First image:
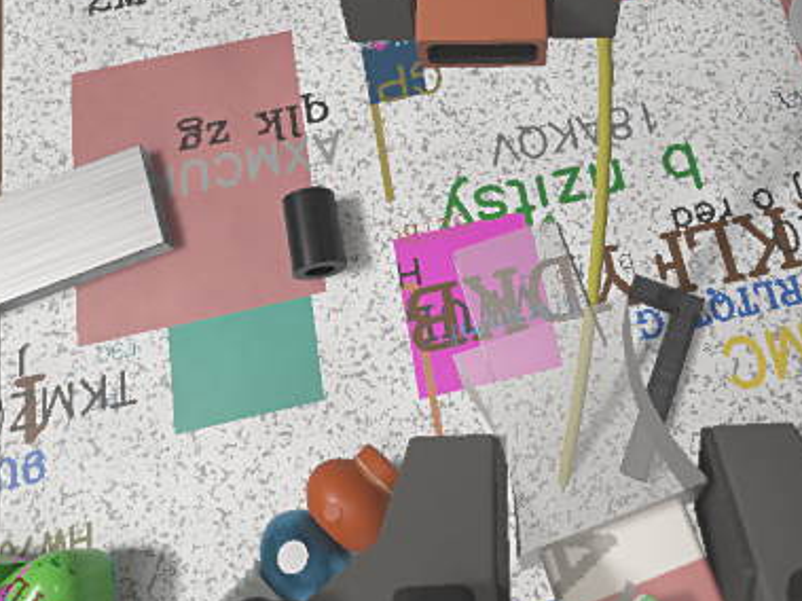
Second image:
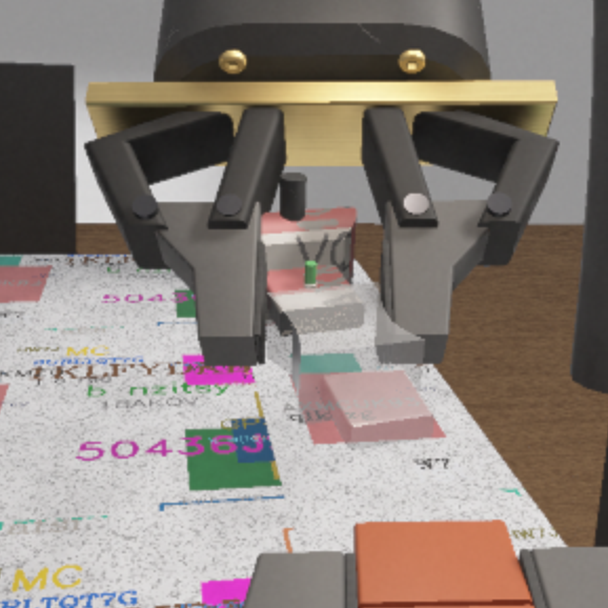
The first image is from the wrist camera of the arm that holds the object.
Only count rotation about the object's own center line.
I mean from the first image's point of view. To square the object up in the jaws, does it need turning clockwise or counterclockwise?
clockwise
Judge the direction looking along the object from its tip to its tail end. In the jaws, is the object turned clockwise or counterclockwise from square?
clockwise
